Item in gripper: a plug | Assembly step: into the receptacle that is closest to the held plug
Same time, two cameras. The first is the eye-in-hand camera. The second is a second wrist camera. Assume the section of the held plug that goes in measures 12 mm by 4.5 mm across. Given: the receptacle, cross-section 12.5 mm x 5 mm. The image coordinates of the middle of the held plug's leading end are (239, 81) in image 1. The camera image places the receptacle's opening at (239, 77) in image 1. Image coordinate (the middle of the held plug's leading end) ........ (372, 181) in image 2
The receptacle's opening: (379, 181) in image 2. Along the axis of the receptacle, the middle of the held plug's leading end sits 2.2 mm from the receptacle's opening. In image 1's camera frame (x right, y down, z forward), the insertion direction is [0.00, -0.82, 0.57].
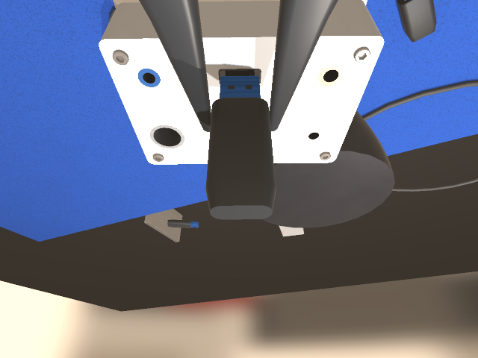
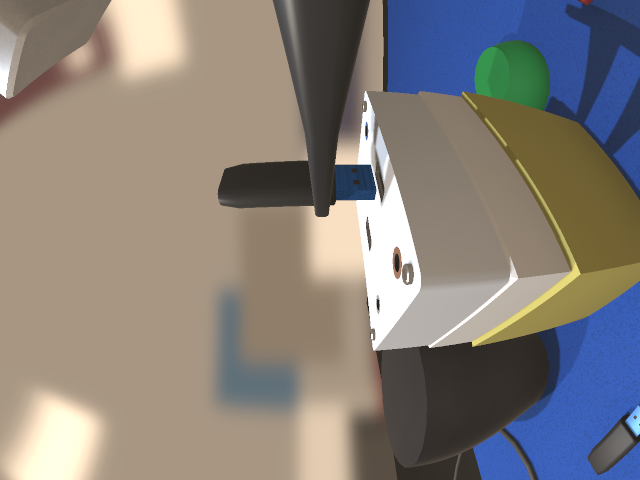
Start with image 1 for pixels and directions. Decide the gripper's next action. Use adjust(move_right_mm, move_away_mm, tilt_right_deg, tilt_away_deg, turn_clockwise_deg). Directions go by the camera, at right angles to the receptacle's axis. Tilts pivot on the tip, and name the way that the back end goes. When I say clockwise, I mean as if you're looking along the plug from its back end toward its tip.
adjust(0.0, -0.1, 0, 0, 0)
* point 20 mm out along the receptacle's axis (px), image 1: (240, 120)
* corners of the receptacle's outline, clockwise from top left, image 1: (220, 70), (259, 70), (258, 83), (220, 83)
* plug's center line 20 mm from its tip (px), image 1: (240, 126)
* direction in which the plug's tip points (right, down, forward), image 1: [0.00, -0.82, 0.57]
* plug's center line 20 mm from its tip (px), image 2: (308, 182)
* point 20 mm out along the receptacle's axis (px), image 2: (315, 181)
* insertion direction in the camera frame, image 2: [1.00, -0.02, 0.00]
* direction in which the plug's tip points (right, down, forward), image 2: [1.00, -0.02, 0.00]
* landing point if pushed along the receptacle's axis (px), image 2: (379, 181)
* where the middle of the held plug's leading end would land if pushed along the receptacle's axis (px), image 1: (239, 77)
